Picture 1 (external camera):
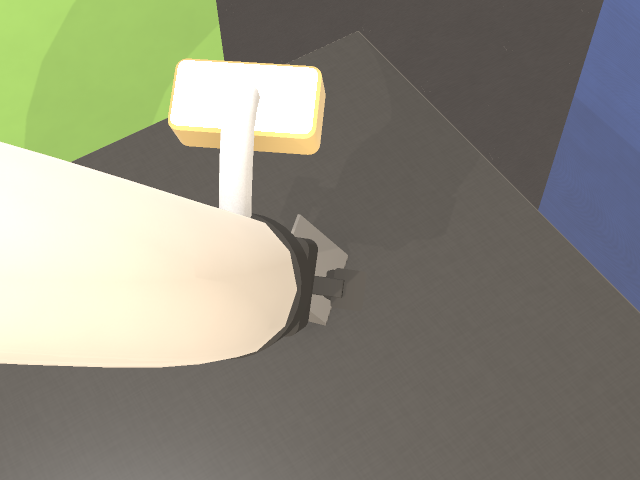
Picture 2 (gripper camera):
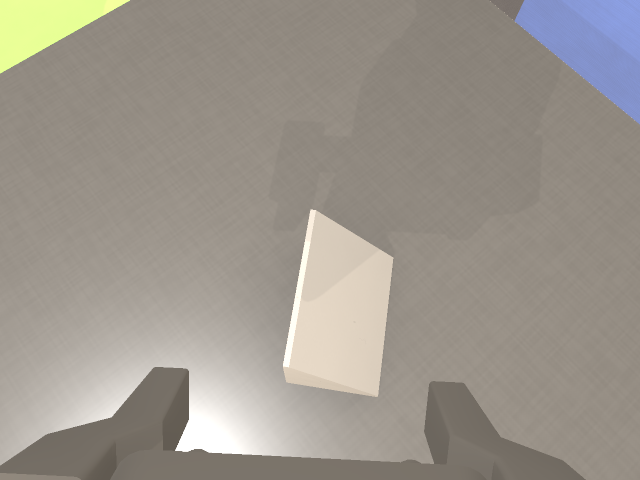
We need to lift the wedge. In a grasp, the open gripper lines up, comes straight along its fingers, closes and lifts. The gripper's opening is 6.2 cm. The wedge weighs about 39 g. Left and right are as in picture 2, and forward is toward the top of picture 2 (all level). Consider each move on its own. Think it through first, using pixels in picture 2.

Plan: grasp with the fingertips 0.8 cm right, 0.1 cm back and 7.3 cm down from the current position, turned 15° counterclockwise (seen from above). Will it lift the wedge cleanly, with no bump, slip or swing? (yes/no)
Open fingertips: (246, 443) and (404, 406)
Their height above the table: -0.2 cm
Way in: a finger hits the table at (416, 434).
Answer: no

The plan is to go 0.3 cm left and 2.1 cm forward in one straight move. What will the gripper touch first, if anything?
Path of the gripper's tip: (307, 402) to (298, 322)
Height above the table: 7.1 cm to 7.1 cm
Nothing is in the way.
Answer: Nothing
